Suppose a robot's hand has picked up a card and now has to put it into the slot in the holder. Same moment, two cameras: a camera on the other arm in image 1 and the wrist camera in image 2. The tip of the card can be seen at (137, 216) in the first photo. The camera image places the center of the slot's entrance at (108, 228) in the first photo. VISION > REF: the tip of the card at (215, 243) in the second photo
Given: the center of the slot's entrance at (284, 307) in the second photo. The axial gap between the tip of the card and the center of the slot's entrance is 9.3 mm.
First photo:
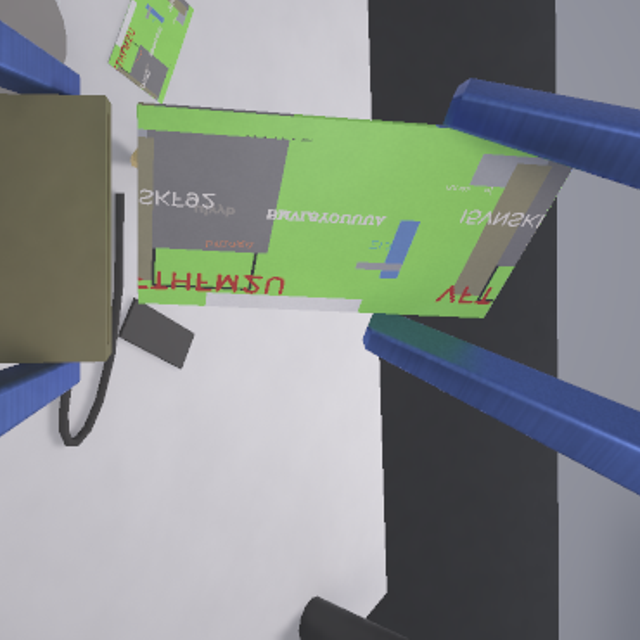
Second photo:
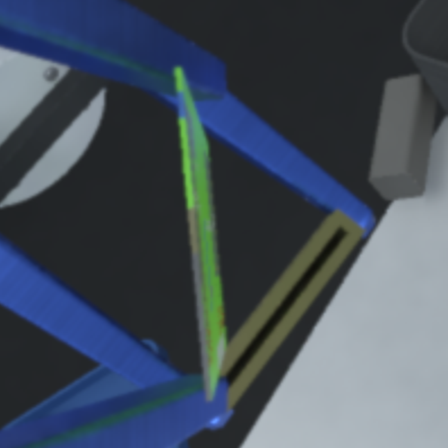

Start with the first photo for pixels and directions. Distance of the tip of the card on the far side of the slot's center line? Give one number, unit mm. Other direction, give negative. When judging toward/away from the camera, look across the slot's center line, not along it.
-25
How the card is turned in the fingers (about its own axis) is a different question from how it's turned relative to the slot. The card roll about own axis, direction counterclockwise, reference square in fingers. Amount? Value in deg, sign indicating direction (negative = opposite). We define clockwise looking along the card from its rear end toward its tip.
5
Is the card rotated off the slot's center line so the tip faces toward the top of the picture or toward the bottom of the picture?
up
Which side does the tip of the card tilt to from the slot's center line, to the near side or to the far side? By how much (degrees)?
1° to the near side
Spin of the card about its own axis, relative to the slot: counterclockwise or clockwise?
counterclockwise
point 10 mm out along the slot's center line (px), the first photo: (149, 228)
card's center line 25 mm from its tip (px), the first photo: (257, 223)
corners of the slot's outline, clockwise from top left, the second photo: (339, 225), (348, 232), (225, 394), (215, 387)
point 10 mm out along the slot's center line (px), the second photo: (286, 307)
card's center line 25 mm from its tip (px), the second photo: (210, 242)
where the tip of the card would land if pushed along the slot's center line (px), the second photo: (215, 246)
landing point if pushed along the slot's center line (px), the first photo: (91, 216)
